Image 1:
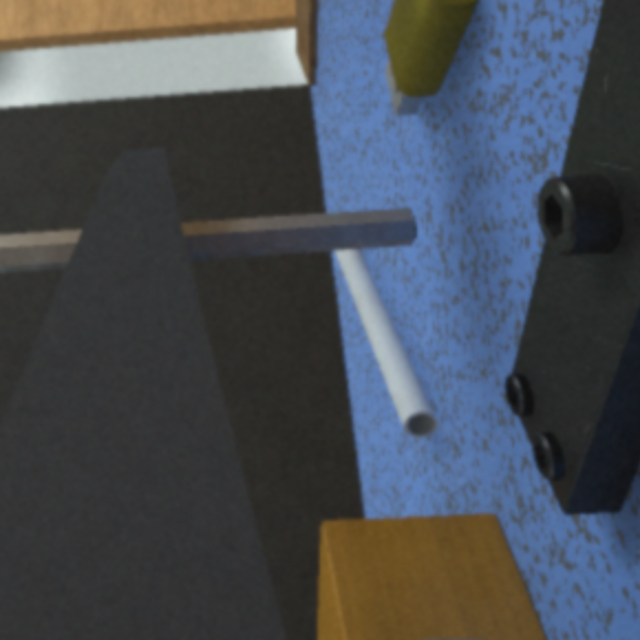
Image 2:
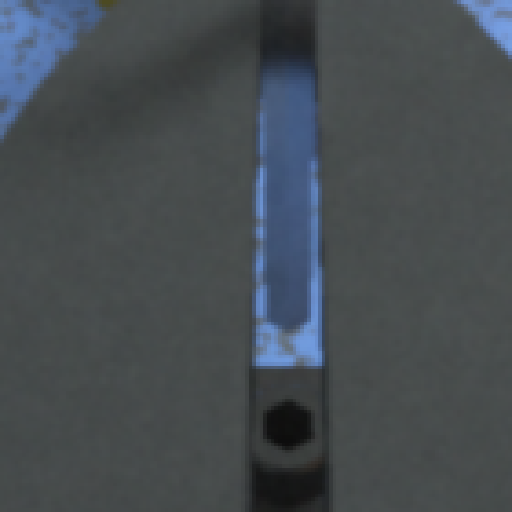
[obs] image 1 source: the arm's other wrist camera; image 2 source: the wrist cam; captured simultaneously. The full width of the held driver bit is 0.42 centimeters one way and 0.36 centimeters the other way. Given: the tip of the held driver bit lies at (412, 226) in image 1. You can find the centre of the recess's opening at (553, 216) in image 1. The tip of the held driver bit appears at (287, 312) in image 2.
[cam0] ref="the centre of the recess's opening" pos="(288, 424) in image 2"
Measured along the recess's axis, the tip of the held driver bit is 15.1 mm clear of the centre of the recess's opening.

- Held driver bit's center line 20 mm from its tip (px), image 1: (229, 238)
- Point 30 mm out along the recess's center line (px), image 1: (276, 234)
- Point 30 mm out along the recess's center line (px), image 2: (287, 180)
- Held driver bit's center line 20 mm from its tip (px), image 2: (287, 131)
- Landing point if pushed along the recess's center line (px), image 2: (288, 426)
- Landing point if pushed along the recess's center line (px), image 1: (553, 217)
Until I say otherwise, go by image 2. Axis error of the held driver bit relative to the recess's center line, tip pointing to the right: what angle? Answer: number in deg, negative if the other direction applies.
0.0
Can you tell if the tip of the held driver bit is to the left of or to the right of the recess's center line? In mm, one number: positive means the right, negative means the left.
0.0
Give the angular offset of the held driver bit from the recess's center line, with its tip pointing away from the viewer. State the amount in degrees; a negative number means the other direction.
0.1
